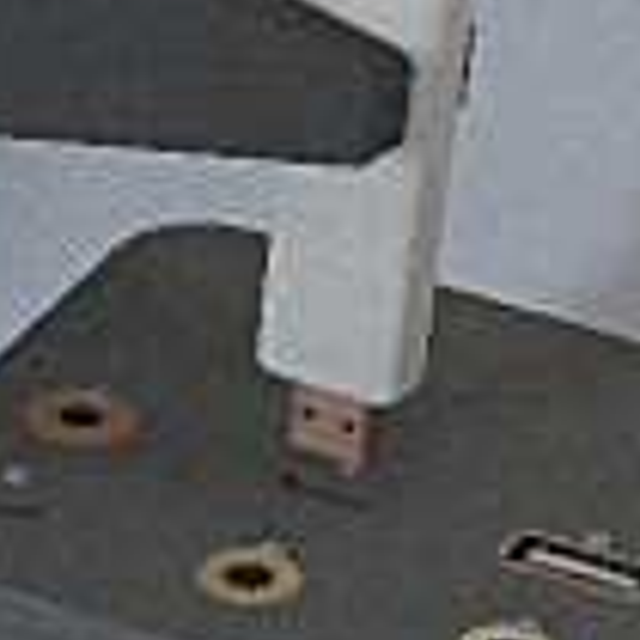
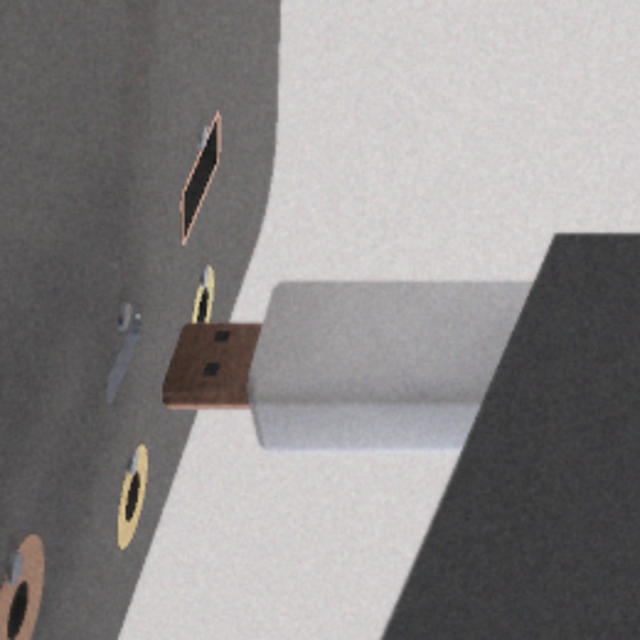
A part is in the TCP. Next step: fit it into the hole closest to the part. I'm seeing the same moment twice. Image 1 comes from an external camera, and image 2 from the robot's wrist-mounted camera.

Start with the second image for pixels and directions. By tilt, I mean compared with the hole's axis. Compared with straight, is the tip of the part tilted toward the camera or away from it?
The tip is tilted 6° away from the camera.
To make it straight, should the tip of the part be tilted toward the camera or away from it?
The tip should be tilted 6° toward the camera.
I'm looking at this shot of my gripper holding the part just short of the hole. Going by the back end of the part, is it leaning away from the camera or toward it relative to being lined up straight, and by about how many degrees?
Toward the camera, 6°
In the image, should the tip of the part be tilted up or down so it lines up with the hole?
up
